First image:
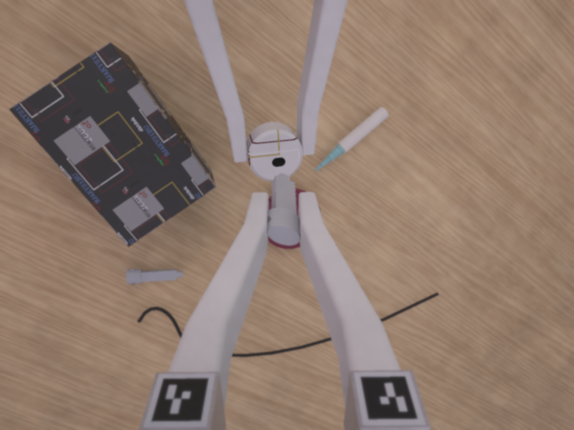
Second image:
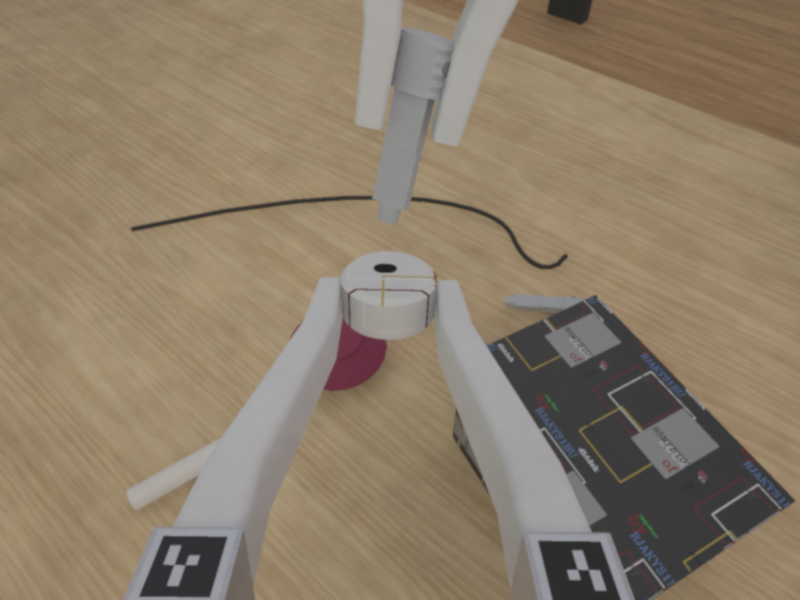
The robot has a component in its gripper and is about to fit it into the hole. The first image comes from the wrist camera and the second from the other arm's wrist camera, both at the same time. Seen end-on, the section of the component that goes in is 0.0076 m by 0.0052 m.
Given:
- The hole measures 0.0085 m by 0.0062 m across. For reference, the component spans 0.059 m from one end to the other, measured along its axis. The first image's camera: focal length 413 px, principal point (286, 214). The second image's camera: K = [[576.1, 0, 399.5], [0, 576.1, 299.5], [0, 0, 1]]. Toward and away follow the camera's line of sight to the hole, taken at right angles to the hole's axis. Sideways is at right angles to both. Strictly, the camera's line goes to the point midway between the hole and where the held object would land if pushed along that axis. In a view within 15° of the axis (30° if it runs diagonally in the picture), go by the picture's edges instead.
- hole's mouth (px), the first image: (278, 162)
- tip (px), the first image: (283, 177)
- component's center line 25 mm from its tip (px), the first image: (283, 199)
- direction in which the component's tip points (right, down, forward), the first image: [-0.01, -0.52, 0.85]
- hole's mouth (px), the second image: (385, 268)
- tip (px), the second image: (387, 219)
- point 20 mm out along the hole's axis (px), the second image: (386, 217)
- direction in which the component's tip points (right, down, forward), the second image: [-0.20, 0.80, 0.57]
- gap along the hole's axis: 18.4 mm
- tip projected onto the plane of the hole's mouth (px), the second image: (386, 265)
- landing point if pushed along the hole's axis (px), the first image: (278, 164)
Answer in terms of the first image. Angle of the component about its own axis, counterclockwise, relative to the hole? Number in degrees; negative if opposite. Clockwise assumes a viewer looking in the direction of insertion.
-25
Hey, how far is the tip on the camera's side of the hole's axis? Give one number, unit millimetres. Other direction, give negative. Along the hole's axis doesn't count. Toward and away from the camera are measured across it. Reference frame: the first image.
-1.5
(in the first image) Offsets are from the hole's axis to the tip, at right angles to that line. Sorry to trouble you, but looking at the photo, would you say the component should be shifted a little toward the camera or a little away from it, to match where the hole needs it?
toward
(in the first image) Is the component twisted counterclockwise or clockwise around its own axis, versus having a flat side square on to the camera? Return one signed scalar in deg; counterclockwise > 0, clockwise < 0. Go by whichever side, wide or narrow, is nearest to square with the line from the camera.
-23
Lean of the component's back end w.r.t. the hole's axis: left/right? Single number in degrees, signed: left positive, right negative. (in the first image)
10
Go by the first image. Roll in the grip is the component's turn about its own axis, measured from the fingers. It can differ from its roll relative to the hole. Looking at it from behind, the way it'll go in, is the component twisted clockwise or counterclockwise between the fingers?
clockwise
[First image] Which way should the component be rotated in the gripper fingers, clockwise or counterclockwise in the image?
Counterclockwise
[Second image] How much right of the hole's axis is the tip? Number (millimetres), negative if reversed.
0.4
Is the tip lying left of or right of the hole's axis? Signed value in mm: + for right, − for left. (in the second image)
0.4
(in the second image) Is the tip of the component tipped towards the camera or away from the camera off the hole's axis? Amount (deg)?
0°
